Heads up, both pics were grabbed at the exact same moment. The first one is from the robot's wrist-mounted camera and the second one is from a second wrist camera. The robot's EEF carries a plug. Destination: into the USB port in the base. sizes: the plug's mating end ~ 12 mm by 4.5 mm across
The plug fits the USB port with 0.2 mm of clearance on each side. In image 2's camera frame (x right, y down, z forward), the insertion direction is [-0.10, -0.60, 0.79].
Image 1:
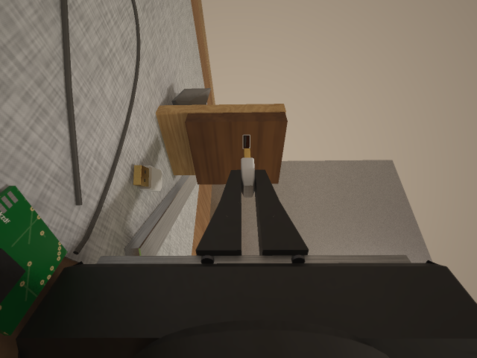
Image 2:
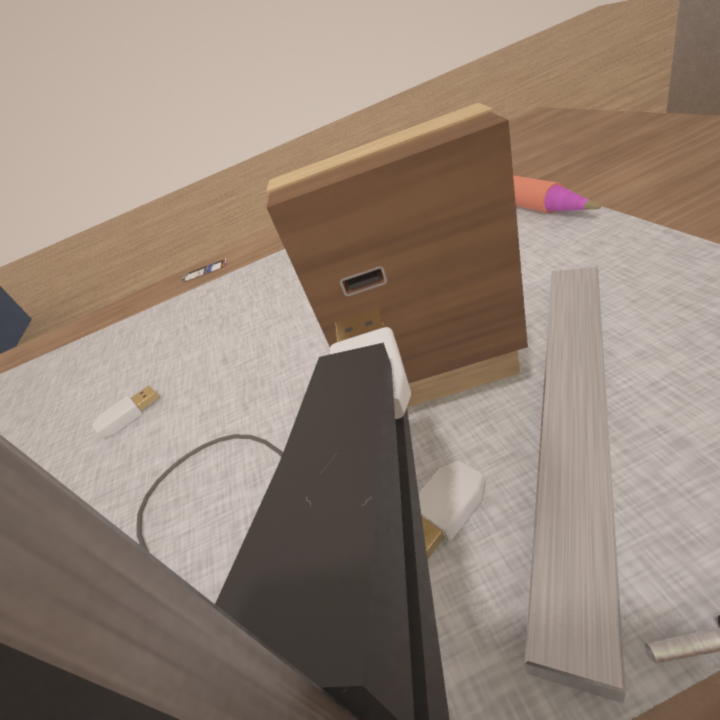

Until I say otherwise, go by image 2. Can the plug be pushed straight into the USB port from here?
Not yet. Move the plug 3.6 mm to the right. Then guide it straight in.
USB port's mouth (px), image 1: [246, 142]
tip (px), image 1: [247, 155]
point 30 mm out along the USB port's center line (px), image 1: [247, 167]
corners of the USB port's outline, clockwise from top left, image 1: [243, 135], [249, 135], [249, 148], [243, 148]
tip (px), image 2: [359, 321]
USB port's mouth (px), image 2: [363, 281]
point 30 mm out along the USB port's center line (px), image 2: [376, 337]
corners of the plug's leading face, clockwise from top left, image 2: [334, 321], [378, 307], [382, 321], [340, 335]
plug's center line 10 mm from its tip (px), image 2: [363, 343]
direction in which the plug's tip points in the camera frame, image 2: [-0.10, -0.60, 0.79]
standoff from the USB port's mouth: 20.7 mm
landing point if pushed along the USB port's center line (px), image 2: [352, 285]
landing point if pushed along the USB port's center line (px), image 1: [246, 138]
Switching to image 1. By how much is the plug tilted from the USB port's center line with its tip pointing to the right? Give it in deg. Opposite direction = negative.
0.0
